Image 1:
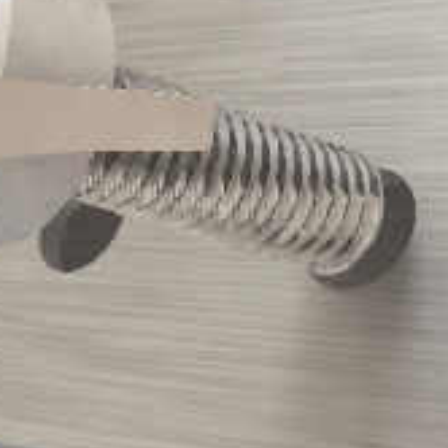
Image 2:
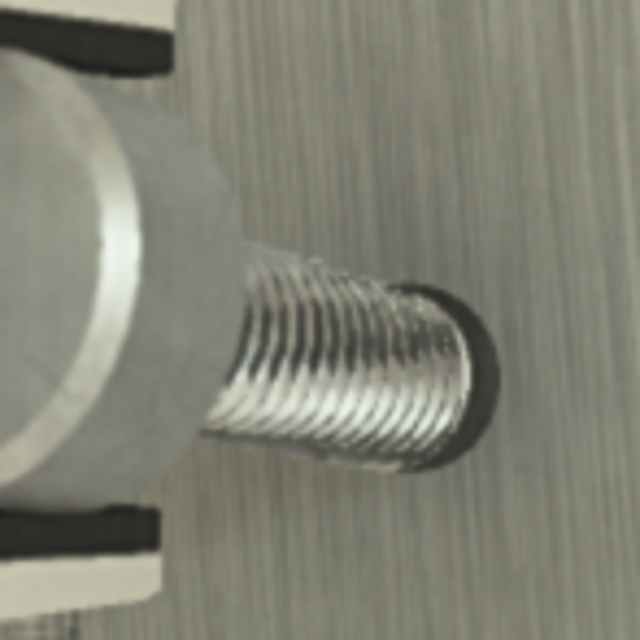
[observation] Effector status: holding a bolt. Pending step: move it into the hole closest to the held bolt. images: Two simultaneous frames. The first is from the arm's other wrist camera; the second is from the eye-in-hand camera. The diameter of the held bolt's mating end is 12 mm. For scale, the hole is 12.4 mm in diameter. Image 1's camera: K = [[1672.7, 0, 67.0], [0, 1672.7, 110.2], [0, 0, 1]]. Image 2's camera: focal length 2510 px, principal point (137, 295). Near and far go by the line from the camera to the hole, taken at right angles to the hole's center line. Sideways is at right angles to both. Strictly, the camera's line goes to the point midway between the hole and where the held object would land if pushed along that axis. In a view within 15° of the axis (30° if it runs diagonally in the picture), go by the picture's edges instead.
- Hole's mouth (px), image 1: (357, 228)
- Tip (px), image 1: (339, 213)
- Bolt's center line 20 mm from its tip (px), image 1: (172, 157)
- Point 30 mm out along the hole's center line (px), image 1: (155, 73)
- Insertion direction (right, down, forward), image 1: [0.65, 0.46, 0.60]
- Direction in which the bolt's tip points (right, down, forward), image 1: [0.79, 0.27, 0.55]
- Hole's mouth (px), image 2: (408, 378)
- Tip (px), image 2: (392, 381)
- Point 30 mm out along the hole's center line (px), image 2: (247, 379)
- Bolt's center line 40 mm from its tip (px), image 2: (14, 286)
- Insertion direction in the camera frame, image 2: [0.39, 0.03, 0.92]
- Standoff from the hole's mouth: 3.3 mm
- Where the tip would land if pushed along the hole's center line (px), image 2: (407, 381)
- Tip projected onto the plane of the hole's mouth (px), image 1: (359, 228)

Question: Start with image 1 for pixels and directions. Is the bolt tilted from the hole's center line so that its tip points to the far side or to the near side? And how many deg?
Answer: Near side, 2°

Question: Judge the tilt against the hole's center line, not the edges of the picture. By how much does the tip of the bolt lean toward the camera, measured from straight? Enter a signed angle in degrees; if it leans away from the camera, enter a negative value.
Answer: 2°

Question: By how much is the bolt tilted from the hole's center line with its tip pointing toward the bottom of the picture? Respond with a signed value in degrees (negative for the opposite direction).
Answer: -14

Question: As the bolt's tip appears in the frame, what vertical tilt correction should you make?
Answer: Tip tilted down

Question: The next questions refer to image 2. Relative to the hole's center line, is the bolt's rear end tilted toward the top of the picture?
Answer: Yes

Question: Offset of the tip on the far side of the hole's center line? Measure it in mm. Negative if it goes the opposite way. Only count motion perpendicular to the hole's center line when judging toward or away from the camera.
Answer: +0.1
